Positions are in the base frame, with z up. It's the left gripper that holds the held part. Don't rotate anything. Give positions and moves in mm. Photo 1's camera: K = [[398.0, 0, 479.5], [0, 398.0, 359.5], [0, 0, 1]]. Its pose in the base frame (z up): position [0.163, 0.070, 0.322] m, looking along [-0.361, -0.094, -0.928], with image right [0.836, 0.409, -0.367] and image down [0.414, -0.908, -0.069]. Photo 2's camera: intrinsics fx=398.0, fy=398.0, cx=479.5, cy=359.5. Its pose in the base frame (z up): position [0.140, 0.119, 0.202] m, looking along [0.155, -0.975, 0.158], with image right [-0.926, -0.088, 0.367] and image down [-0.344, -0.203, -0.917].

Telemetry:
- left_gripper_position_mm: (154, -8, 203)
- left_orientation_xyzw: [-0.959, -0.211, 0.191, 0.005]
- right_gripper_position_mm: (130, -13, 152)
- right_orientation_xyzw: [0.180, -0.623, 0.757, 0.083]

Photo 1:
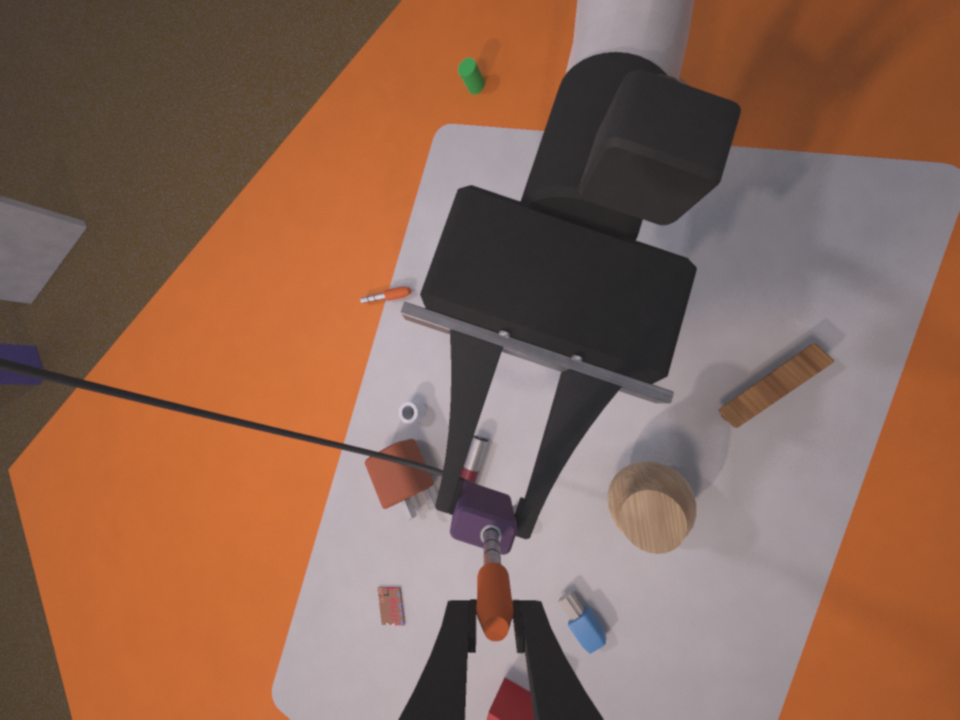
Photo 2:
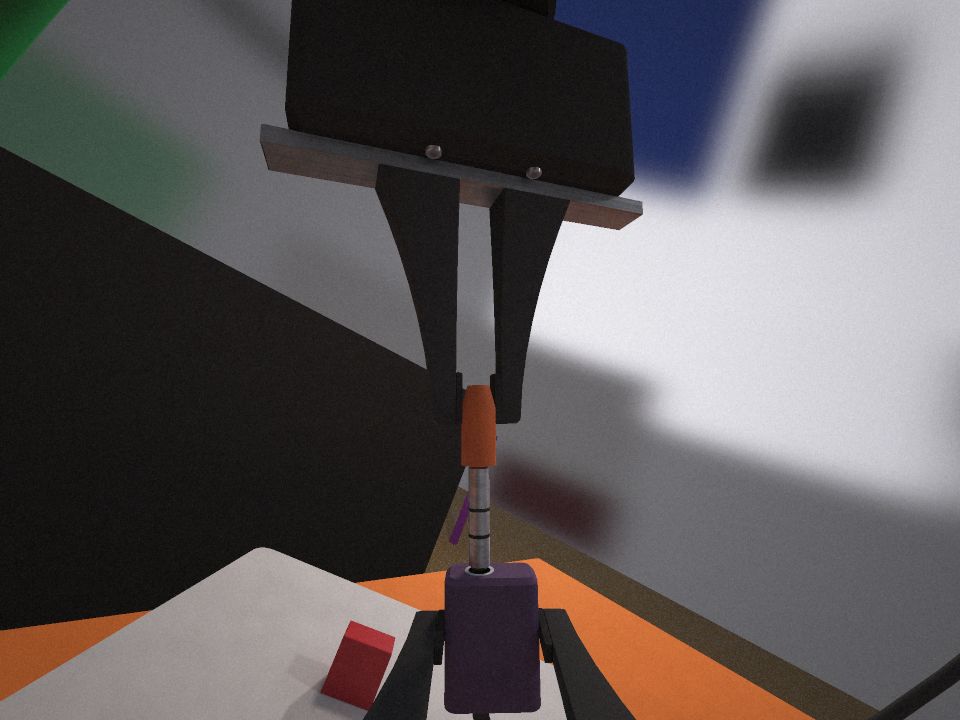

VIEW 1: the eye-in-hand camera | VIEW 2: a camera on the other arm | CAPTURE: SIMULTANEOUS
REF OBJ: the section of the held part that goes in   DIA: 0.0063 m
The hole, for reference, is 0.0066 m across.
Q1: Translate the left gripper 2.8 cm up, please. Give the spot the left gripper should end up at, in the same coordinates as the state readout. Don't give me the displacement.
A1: (154, -8, 231)

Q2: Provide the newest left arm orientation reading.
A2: [-0.959, -0.211, 0.191, 0.005]

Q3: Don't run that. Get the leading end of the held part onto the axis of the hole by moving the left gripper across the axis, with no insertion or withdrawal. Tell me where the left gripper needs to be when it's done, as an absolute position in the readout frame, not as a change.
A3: (154, -8, 203)
